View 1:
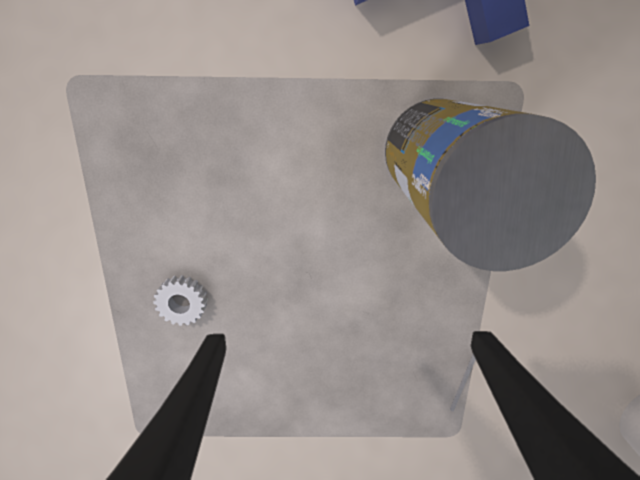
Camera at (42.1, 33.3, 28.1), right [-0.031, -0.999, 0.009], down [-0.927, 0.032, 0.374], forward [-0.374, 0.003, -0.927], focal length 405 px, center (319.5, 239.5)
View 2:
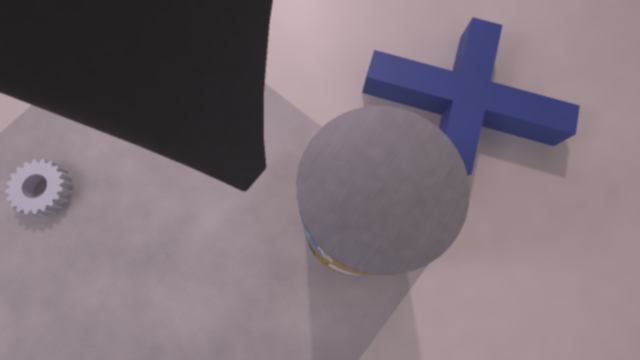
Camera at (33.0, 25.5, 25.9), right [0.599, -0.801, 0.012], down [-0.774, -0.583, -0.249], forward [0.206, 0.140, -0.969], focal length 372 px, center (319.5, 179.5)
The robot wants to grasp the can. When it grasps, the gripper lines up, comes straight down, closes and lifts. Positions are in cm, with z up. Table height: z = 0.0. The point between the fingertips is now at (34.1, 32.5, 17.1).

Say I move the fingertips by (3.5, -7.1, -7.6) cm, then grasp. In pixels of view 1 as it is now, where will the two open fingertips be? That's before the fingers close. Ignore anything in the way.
(401, 175) and (572, 174)

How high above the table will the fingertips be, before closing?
9.4 cm

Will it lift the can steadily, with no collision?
Yes
